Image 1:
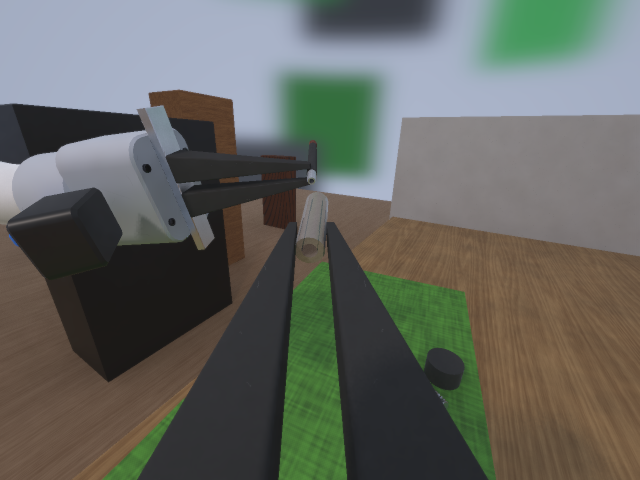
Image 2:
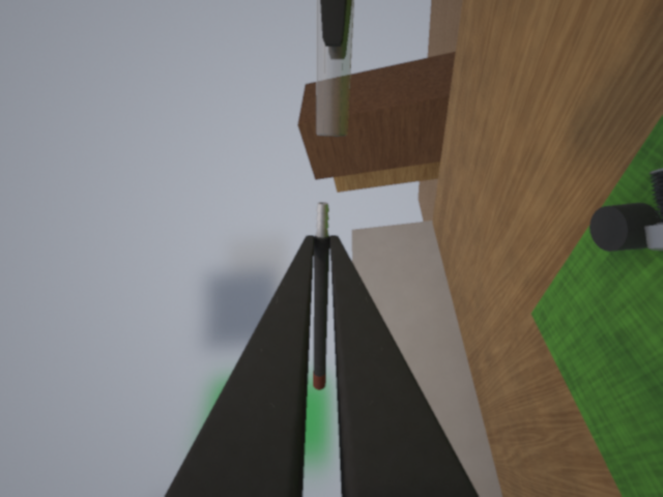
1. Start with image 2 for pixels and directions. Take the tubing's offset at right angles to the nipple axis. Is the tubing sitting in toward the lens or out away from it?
out
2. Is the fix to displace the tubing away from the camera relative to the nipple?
No
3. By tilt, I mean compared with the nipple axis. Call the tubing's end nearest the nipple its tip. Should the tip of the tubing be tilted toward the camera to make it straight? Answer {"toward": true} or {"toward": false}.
{"toward": true}
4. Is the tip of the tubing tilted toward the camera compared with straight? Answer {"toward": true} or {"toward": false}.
{"toward": false}
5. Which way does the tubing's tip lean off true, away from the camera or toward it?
Away
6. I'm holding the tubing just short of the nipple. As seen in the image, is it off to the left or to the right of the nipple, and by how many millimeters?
To the right, 2.7 mm
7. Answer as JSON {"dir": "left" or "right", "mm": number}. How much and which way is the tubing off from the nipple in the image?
{"dir": "right", "mm": 2.7}
